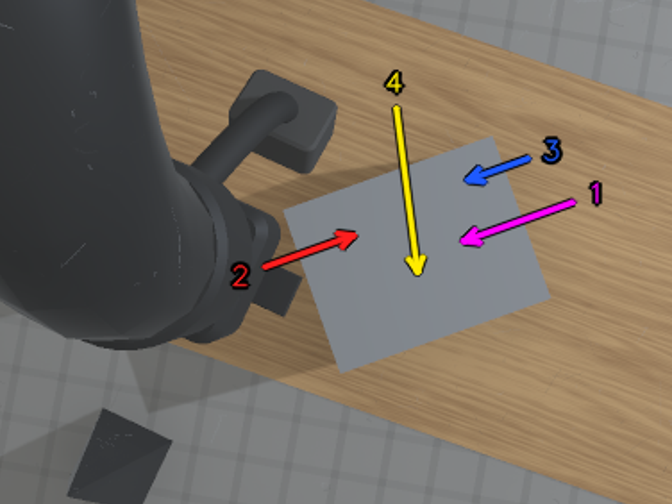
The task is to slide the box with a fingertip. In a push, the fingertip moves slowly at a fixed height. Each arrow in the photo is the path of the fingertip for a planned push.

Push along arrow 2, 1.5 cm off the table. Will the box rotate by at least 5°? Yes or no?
Yes

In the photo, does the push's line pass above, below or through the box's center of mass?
Above it

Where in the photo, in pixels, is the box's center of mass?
[416, 254]

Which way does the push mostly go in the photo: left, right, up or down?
right

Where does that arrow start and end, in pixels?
From [264, 266] to [353, 235]
